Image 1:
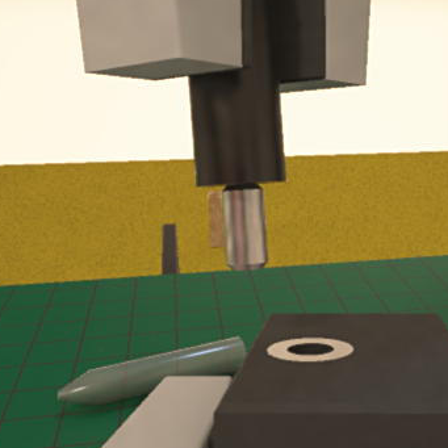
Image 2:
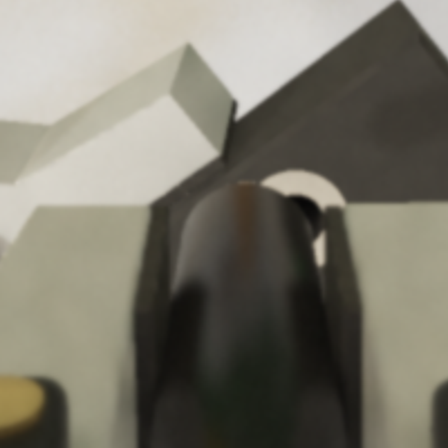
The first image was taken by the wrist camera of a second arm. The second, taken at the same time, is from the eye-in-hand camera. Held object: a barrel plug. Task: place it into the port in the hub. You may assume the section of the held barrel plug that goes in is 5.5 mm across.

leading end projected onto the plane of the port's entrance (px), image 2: [246, 166]
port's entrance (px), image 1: [310, 349]
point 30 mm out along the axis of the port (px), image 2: [312, 373]
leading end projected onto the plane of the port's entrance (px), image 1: [249, 349]
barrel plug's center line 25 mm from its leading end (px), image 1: [233, 75]
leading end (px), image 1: [247, 268]
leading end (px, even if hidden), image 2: [247, 206]
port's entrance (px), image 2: [295, 221]

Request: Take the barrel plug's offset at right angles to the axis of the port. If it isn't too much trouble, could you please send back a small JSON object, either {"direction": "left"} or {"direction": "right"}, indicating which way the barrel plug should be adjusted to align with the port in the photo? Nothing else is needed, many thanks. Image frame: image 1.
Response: {"direction": "right"}
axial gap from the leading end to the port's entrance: 11 mm
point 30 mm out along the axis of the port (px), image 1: [308, 118]

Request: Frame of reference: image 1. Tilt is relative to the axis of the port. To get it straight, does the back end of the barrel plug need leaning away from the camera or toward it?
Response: Toward the camera

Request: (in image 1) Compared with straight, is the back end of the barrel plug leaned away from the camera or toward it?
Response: Away from the camera
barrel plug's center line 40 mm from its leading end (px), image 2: [248, 414]

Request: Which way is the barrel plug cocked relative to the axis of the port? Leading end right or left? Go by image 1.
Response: right

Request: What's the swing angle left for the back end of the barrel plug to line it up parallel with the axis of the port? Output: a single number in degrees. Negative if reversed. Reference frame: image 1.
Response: -3.3
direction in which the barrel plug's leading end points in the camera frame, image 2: [0.04, -0.09, 1.00]
